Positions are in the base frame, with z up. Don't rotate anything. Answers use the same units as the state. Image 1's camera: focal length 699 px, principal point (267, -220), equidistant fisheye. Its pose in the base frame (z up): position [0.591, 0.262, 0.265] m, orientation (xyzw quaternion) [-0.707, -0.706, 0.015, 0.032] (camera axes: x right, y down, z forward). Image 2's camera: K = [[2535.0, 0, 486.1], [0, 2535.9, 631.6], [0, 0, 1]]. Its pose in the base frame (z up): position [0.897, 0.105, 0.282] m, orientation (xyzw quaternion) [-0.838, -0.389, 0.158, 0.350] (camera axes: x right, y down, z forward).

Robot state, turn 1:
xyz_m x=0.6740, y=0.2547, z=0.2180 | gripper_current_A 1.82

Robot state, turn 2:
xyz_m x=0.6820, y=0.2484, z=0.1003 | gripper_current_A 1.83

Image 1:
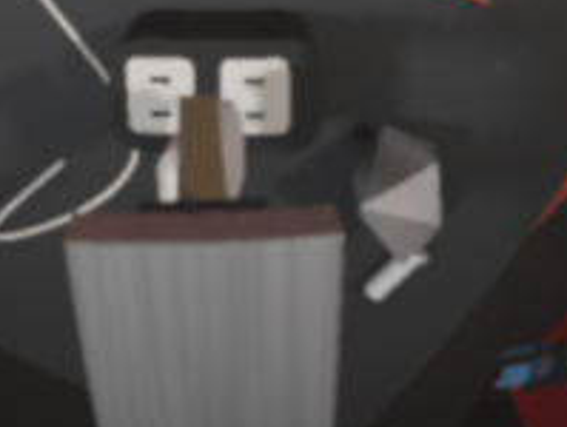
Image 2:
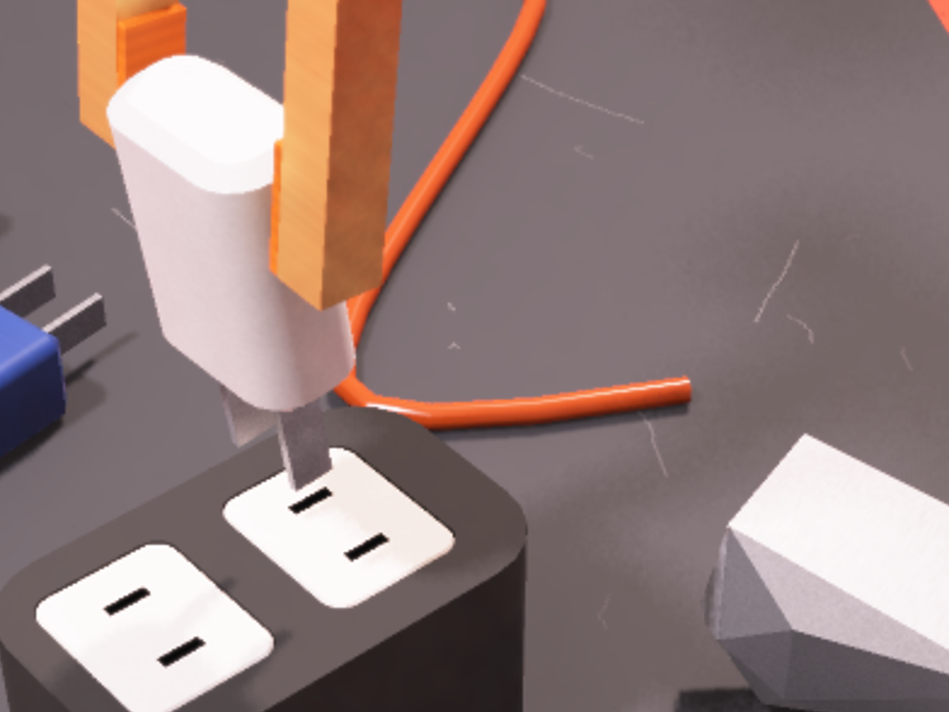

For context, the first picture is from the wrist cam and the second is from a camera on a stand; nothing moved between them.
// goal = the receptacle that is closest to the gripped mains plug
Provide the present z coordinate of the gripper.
0.1003
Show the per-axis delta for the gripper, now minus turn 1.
x=0.0080, y=-0.0063, z=-0.1177
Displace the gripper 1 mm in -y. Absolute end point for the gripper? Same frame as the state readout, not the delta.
x=0.6820, y=0.2474, z=0.1003
